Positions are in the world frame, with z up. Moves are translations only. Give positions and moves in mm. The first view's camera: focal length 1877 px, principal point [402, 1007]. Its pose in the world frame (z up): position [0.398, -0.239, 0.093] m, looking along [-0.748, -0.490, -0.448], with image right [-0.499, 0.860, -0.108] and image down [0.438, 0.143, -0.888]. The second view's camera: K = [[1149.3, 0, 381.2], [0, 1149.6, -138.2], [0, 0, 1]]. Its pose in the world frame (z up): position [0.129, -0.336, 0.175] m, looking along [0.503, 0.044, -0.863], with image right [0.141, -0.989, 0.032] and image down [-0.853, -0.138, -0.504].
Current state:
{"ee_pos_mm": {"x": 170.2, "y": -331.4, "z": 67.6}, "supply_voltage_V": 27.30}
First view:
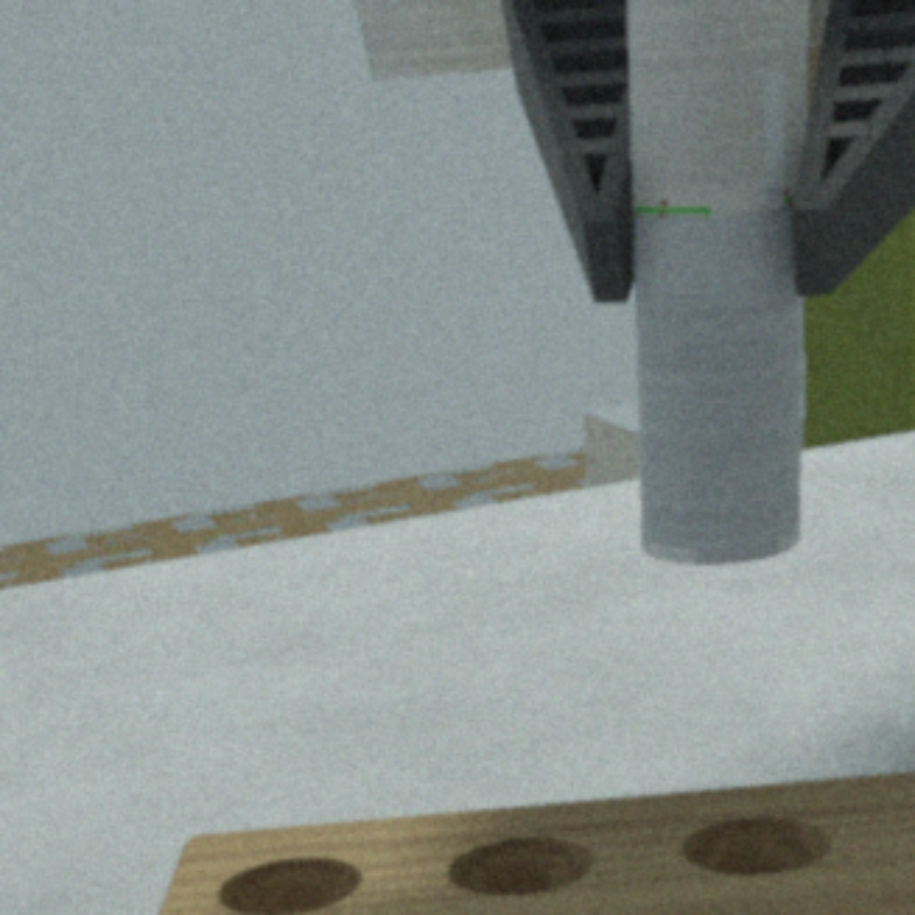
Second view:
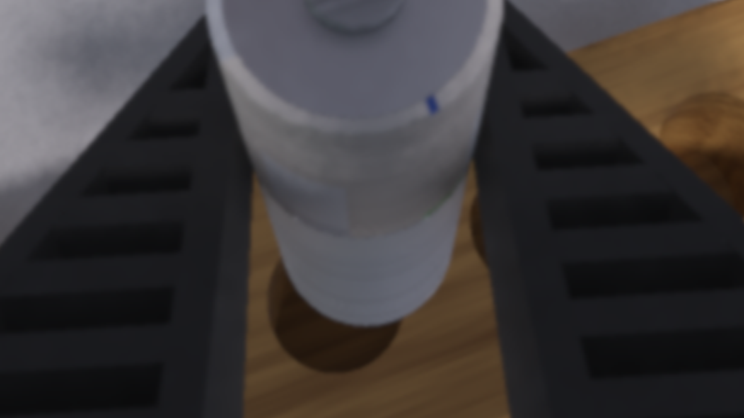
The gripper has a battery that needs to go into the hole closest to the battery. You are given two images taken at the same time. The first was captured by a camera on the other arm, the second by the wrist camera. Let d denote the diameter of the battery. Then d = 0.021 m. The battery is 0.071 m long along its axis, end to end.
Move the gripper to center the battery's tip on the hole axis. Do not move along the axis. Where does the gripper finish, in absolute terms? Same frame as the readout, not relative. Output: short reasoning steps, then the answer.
Now at {"x": 170.2, "y": -331.4, "z": 67.6}
Move by {"x": -0.6, "y": 3.8, "z": 0.0}
x: 170.2 - 0.6 = 169.6
y: -331.4 + 3.8 = -327.6
z: 67.6 + 0.0 = 67.6
Answer: {"x": 169.6, "y": -327.6, "z": 67.6}
